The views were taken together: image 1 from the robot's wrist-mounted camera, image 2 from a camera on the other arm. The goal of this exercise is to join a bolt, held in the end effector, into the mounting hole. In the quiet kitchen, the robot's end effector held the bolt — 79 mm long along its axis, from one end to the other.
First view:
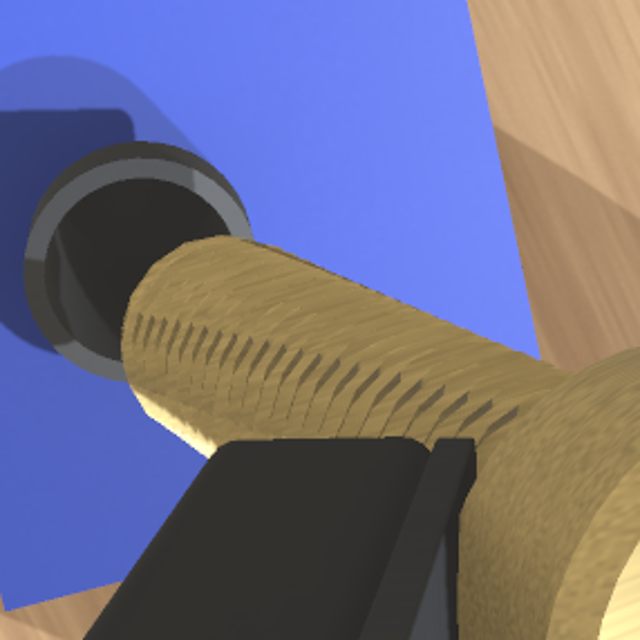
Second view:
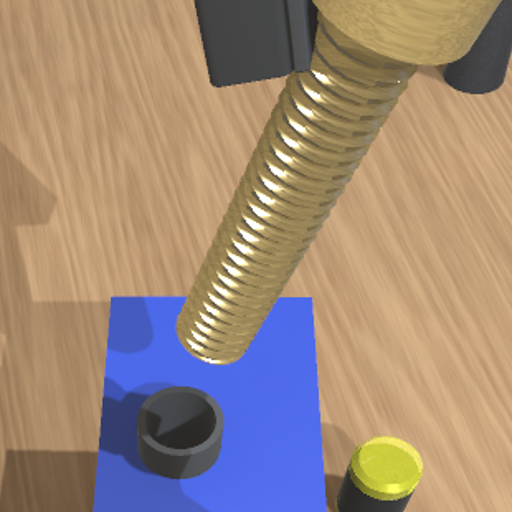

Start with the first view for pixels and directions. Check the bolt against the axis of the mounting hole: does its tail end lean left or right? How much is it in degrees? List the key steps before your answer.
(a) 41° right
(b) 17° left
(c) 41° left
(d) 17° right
Leading end at (218, 334)
50 mm back along its center line: (510, 497)
If it were straight, that would be at (257, 547)
The difference has a component of 258.6 px right
At about 17.96 px/mm, that's 258.6 / 17.96 = 14.4 mm
Its tail end leans asin(14.4 / 50) = 17° that way, so its leading end points left
Answer: d

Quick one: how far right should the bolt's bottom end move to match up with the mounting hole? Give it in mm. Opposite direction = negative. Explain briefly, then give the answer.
Leading end at (218, 334), mounting hole at (142, 271)
Gap along the axis ≈ 28.3 mm
Pushed straight in, it lands at (204, 260)
Its miss has a component of 62.8 px right
Scale that way ≈ 11.58 px/mm
Offset = 62.8 / 11.58 = 5.4 mm
Answer: -5.4

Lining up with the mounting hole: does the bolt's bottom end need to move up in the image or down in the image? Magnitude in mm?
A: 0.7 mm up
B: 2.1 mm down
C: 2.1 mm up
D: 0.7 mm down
D

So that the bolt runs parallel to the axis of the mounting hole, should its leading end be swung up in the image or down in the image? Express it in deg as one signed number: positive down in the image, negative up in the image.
-1
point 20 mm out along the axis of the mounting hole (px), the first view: (144, 323)
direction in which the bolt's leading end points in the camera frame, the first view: [-0.50, -0.10, 0.86]
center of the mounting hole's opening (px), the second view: (180, 420)
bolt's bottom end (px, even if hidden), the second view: (211, 335)
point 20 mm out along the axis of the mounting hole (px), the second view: (182, 361)
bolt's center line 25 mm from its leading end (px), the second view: (260, 242)
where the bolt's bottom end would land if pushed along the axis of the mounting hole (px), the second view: (203, 421)

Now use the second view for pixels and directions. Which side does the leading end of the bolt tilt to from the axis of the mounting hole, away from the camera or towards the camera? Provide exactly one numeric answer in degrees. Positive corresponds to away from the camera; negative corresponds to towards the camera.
+1
